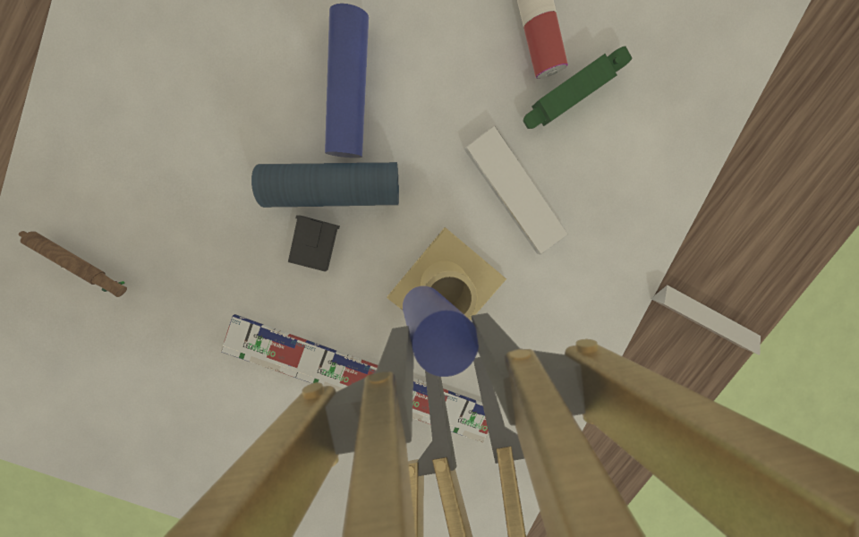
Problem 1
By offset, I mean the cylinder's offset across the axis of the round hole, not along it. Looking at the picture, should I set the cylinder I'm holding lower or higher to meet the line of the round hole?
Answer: higher
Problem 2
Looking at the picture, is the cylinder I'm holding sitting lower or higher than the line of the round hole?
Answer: lower
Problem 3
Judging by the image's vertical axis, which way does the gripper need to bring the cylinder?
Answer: Up
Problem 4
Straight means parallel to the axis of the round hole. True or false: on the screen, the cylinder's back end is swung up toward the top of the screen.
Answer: True
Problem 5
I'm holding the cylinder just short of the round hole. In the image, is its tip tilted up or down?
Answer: Down
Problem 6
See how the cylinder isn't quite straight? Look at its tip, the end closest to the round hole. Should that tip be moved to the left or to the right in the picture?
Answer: Right
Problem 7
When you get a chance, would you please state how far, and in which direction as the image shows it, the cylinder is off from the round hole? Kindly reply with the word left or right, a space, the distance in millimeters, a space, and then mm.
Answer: left 14.0 mm
